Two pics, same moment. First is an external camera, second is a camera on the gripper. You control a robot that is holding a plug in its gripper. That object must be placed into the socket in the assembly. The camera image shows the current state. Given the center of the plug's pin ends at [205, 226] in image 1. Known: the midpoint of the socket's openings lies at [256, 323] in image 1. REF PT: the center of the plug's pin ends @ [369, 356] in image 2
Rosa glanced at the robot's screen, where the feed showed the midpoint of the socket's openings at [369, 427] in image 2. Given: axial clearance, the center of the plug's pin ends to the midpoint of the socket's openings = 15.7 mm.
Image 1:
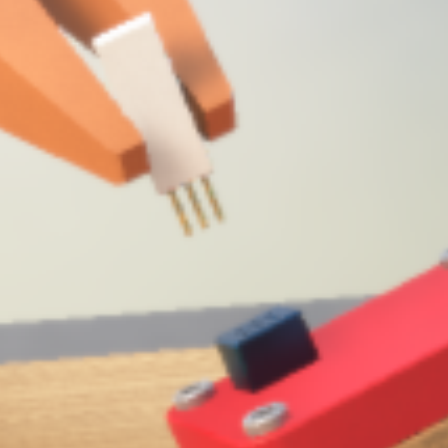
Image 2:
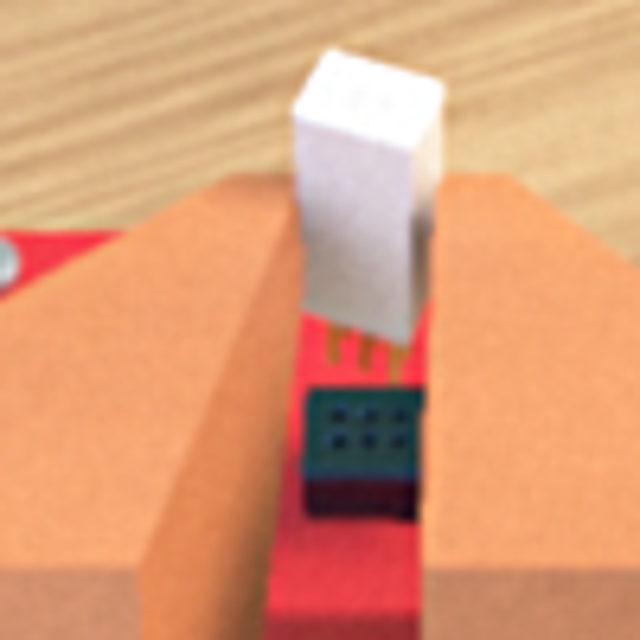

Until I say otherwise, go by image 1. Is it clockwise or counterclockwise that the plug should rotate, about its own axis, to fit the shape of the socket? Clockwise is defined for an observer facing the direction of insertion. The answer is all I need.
counterclockwise
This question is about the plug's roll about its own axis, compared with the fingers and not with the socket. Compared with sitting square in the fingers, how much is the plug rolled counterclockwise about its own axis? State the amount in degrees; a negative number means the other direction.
-20.0
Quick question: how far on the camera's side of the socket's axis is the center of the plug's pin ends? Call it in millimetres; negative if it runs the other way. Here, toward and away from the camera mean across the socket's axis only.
-3
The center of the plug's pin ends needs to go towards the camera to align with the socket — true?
yes
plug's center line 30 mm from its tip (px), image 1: [122, 30]
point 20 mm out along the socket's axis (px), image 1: [204, 198]
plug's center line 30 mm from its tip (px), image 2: [369, 98]
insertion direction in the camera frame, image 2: [-0.01, 0.66, 0.75]
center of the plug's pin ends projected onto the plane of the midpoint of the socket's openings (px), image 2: [373, 459]
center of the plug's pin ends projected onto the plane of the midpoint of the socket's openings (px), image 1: [245, 323]
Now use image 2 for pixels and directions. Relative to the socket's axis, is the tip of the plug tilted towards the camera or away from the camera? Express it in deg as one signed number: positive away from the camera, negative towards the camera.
-2.2
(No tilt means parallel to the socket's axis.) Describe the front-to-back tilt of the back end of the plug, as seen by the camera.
Leaning away from the camera
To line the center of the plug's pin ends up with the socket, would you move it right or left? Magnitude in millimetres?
0 mm
